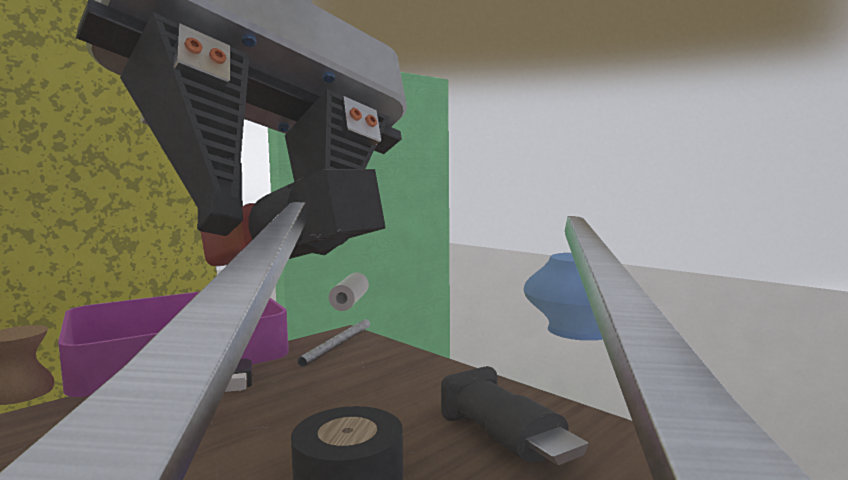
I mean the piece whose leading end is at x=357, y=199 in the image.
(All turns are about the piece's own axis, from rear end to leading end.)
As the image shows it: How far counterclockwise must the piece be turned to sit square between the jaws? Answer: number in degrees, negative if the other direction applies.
-17
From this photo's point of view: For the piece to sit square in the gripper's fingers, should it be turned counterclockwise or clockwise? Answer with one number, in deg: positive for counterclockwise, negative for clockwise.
-17
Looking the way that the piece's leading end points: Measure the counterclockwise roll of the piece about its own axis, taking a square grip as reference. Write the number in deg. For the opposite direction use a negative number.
-17
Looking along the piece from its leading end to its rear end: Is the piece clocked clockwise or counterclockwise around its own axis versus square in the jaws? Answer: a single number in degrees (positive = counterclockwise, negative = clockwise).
17
